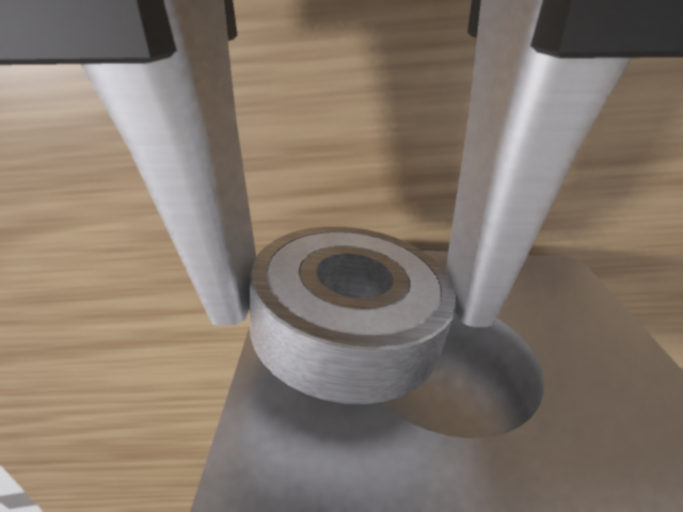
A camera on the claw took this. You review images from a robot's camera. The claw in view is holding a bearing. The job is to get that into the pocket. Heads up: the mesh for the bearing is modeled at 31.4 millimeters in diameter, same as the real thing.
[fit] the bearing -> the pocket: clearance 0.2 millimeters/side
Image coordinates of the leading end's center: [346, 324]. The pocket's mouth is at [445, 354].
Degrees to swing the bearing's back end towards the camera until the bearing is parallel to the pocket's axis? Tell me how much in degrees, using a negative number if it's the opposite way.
1

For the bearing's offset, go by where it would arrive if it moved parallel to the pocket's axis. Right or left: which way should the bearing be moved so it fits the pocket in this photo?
right

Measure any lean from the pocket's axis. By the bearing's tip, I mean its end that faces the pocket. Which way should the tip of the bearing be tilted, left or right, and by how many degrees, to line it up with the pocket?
Right, 5 degrees

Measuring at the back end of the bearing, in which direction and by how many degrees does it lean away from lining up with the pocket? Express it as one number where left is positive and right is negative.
-5°
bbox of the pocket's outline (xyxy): [354, 297, 544, 437]
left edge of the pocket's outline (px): [355, 337]
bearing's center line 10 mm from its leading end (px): [354, 275]
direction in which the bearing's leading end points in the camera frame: [-0.12, 0.84, 0.52]
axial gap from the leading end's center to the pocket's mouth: 5.4 mm
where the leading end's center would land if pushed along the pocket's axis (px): [344, 347]
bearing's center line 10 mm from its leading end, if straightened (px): [349, 275]
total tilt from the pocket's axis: 5°
